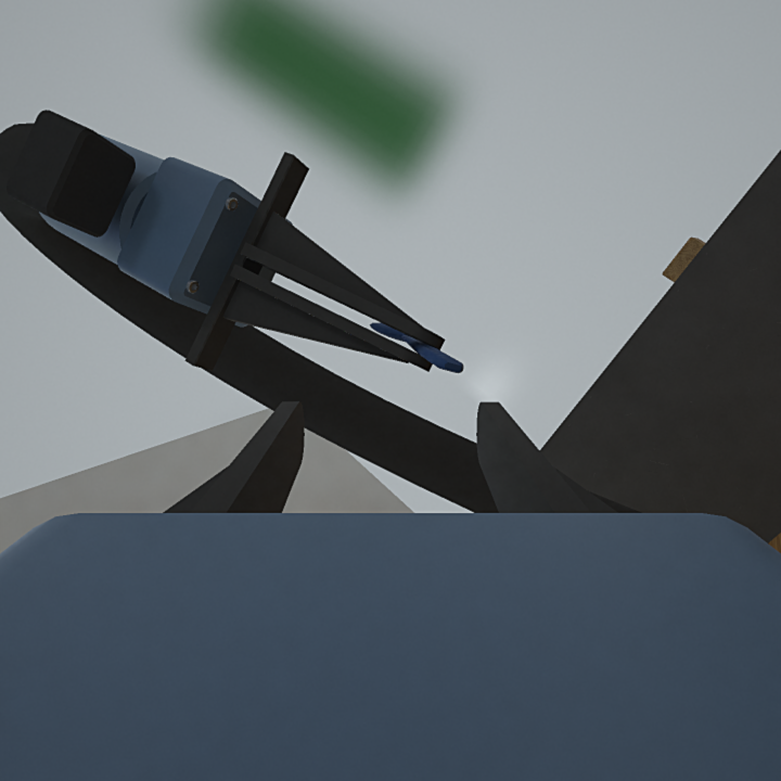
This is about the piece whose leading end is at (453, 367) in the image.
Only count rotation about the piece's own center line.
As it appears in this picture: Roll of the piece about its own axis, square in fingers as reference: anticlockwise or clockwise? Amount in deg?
Anticlockwise, 12°
